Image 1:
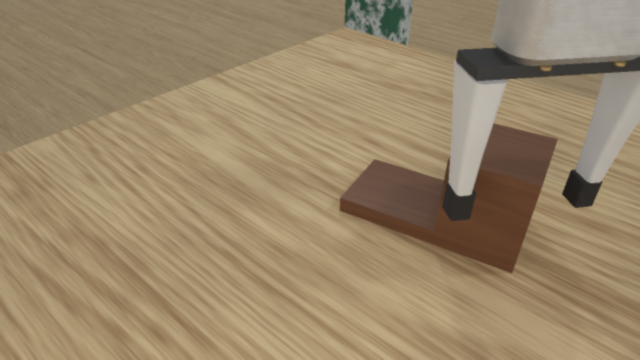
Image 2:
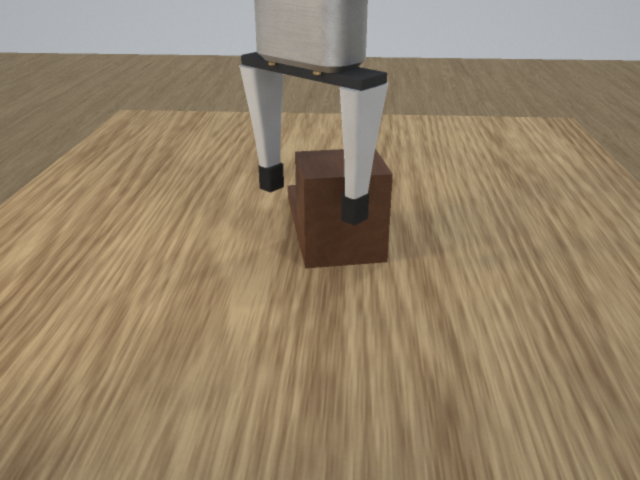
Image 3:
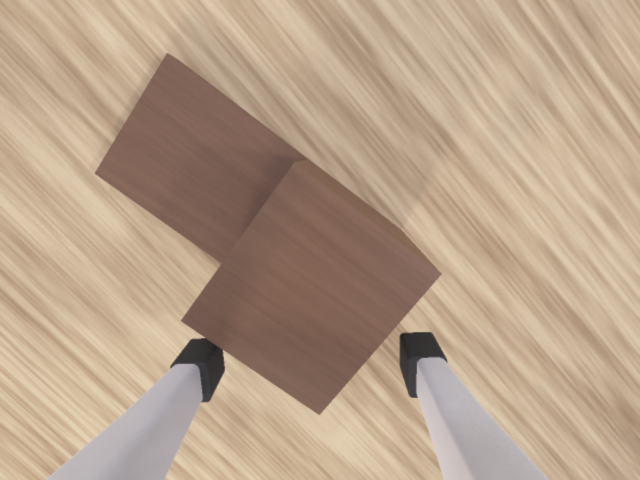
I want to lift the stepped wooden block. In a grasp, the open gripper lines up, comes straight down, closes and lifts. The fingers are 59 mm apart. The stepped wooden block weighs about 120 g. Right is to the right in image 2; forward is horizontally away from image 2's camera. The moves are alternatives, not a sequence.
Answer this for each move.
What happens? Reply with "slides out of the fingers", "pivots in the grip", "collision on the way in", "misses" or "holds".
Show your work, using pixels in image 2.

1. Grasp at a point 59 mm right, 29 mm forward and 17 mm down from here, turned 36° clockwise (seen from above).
Open fingertips: (385, 190) and (412, 226)
Their height above the table: 26 mm
Way in: clear.
Between the pads: nothing. They close 7 mm to the side of it.
Answer: misses

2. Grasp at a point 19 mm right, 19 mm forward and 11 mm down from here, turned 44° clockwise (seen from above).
Open fingertips: (335, 188) and (344, 226)
Their height above the table: 31 mm
Way in: clear.
The fingers overlap it by 30 mm from their tips.
Width at the pads: 49 mm
Once gripped, the pads press on it about 5° from head-on.
Weight: about 120 g
Center of mass: (338, 206), 10 mm horizontally from the middle of where it's gripped
The pads can hold that.
Answer: holds

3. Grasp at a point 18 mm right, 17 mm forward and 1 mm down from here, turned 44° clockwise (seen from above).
Open fingertips: (335, 176) and (344, 213)
Their height above the table: 41 mm
Way in: clear.
The fingers overlap it by 21 mm from their tips.
Width at the pads: 48 mm
Once gripped, the pads press on it about 5° from head-on.
Weight: about 120 g
Center of mass: (338, 206), 10 mm horizontally from the middle of where it's gripped
The pads can hold that.
Answer: holds

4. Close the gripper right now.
Open fingertips: (277, 190) and (347, 216)
Their height above the table: 42 mm
Way in: clear.
The fingers overlap it by 20 mm from their tips.
They meet a corner or a slope.
That's too steep for friction to hold.
Answer: slides out of the fingers

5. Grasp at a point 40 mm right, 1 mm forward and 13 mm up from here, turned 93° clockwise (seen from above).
Open fingertips: (343, 196) and (406, 170)
Their height above the table: 55 mm
Way in: clear.
The fingers overlap it by 7 mm from their tips.
They meet a corner or a slope.
That's too steep for friction to hold.
Answer: slides out of the fingers
